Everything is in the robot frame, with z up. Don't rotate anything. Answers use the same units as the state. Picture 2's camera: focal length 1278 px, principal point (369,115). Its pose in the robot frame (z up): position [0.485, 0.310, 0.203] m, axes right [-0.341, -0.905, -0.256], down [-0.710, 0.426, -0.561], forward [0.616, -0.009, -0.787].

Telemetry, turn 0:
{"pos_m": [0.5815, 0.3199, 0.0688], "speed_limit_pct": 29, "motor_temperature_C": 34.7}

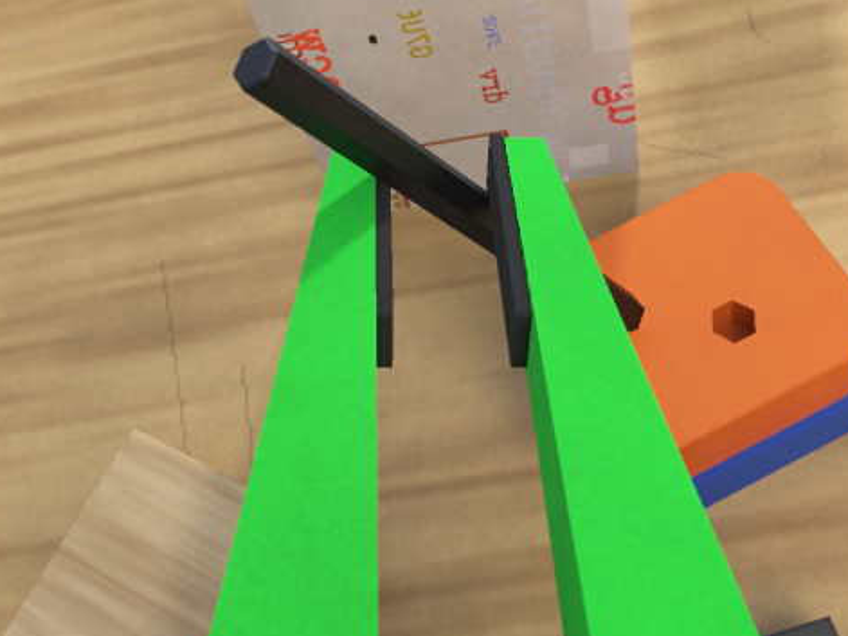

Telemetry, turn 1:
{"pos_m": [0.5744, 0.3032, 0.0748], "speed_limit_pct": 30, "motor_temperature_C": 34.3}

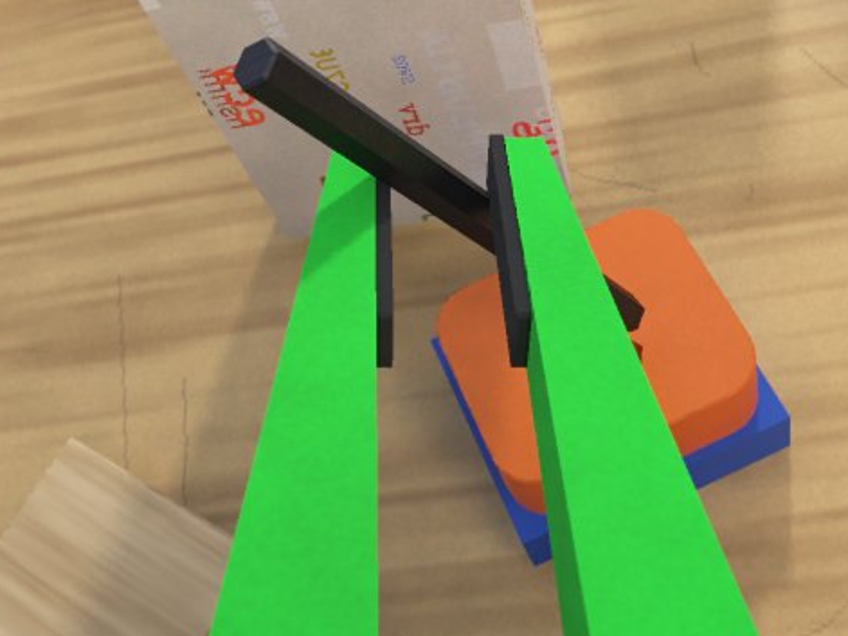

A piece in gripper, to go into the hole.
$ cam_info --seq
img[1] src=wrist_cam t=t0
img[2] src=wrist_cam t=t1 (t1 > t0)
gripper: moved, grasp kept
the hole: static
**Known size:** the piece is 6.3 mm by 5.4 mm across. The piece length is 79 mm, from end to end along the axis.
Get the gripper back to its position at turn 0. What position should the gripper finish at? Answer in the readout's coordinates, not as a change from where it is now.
[0.5815, 0.3199, 0.0688]
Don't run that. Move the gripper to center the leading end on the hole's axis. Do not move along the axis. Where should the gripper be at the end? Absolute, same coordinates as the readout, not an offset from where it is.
[0.5731, 0.3056, 0.0748]
